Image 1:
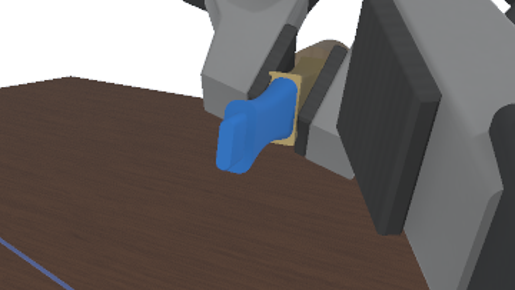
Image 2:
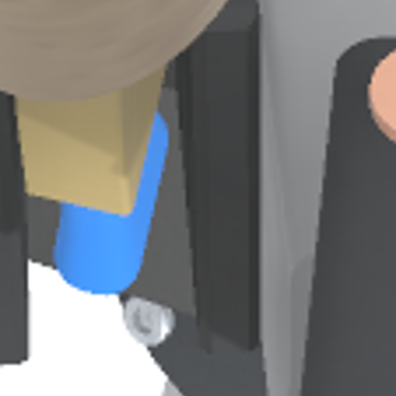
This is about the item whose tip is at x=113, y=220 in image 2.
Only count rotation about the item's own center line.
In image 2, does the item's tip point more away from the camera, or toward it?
away
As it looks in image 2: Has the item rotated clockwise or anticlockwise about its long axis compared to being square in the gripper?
clockwise
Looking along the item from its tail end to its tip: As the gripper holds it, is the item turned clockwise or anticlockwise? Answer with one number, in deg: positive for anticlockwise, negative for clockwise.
-16.4
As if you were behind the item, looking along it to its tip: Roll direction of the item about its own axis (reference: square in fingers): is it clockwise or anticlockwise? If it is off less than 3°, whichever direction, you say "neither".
clockwise
